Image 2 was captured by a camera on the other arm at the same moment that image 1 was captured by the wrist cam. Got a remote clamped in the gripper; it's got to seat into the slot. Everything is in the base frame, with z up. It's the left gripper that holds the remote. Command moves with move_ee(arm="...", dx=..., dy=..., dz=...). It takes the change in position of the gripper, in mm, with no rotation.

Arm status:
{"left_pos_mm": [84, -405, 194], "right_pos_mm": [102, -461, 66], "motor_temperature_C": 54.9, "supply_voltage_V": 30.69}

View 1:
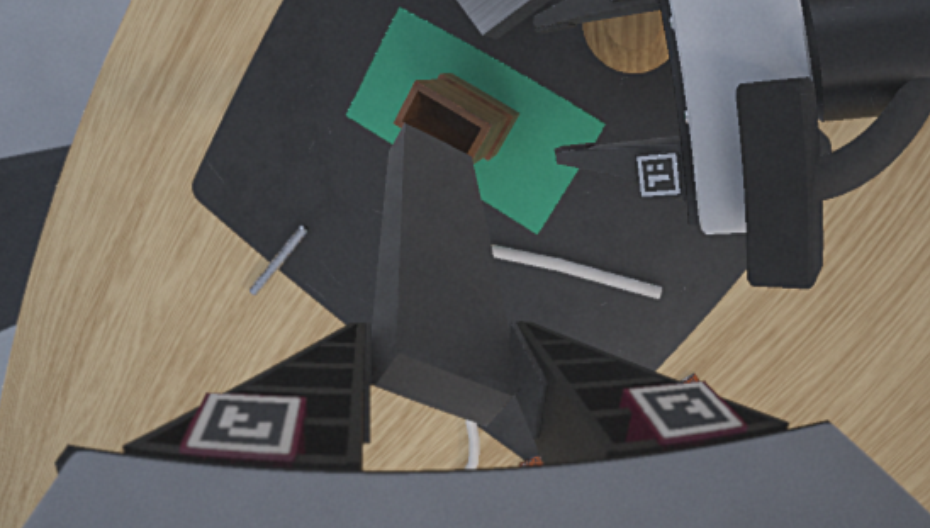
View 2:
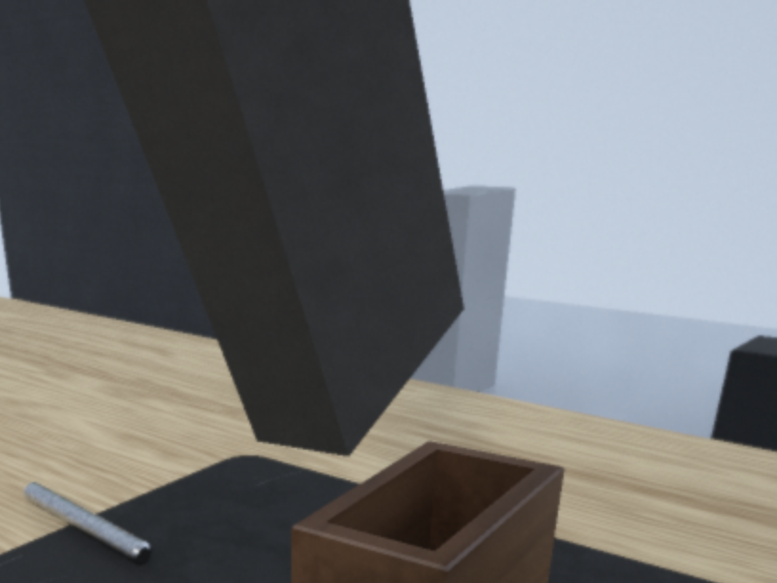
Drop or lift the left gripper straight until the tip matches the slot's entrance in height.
move_ee(arm="left", dx=0, dy=0, dz=-16)
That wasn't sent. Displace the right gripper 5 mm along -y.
move_ee(arm="right", dx=0, dy=-5, dz=0)
